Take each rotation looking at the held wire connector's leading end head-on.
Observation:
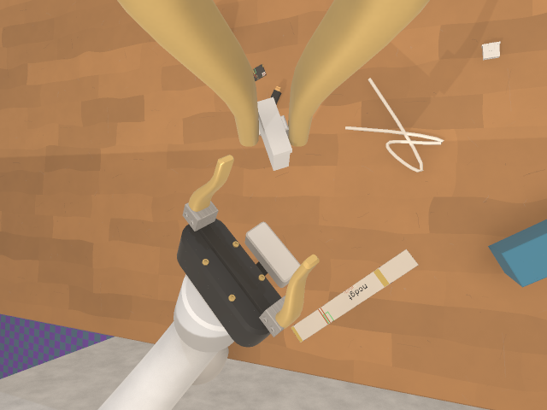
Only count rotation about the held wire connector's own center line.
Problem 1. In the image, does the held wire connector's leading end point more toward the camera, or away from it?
away
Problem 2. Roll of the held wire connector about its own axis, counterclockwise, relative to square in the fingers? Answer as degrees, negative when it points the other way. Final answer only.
-18
